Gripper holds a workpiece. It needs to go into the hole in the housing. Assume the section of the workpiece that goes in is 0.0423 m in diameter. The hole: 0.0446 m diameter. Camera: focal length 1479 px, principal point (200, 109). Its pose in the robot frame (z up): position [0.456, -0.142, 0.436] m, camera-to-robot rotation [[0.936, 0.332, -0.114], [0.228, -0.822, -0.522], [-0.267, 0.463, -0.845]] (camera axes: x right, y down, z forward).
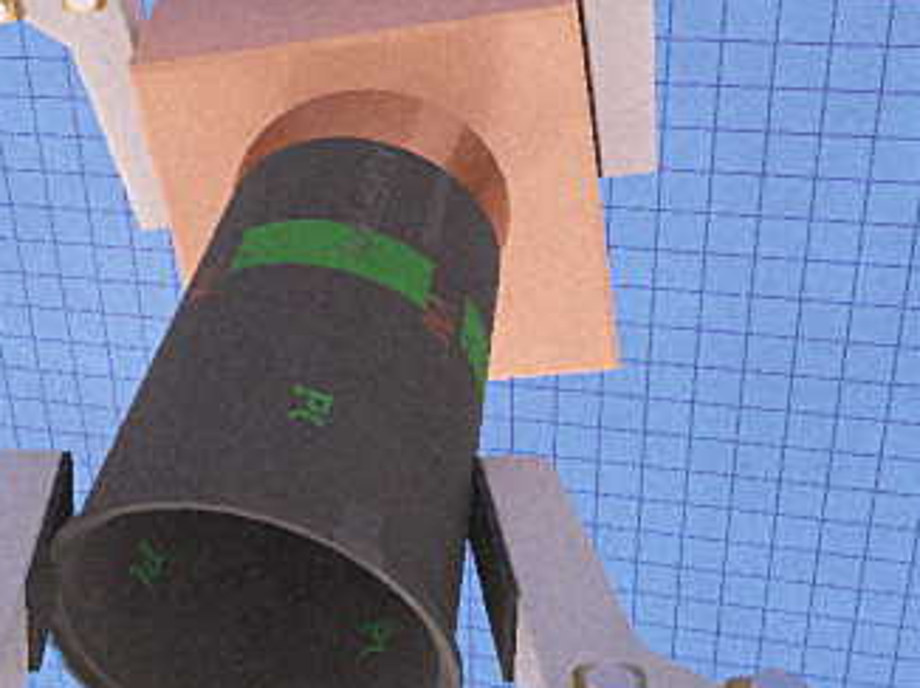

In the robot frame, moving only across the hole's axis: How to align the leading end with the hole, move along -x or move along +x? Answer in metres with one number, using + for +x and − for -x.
0.0014
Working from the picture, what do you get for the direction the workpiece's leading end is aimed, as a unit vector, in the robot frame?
[-0.02, 0.12, -0.99]
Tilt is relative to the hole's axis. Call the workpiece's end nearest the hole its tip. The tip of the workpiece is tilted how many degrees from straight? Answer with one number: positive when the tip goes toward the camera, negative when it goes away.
+8°
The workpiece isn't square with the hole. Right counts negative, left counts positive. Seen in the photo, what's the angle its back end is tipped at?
7°
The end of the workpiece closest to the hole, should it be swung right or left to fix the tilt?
It should be swung left.
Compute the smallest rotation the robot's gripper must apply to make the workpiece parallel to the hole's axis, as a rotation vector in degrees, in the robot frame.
[-9, 5, 1]
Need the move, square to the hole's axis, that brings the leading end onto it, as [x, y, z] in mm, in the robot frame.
[1.4, -1.9, -0.1]
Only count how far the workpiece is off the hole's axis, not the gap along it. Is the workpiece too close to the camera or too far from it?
Too close
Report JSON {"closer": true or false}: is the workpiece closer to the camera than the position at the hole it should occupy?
{"closer": true}
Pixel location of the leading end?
(359, 250)
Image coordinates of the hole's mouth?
(369, 213)
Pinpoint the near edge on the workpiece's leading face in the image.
(366, 138)
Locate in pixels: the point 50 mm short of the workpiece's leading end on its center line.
(284, 504)
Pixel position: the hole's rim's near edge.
(380, 89)
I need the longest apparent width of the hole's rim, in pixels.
278 px
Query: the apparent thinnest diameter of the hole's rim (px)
236 px
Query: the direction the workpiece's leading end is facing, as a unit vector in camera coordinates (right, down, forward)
[0.27, -0.56, 0.78]
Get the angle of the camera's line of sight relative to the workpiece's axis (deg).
41°
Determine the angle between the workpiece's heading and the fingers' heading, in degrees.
25°
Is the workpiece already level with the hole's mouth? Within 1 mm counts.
No
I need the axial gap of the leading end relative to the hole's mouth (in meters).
0.0146 m
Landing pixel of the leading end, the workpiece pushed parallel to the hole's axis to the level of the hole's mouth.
(364, 201)
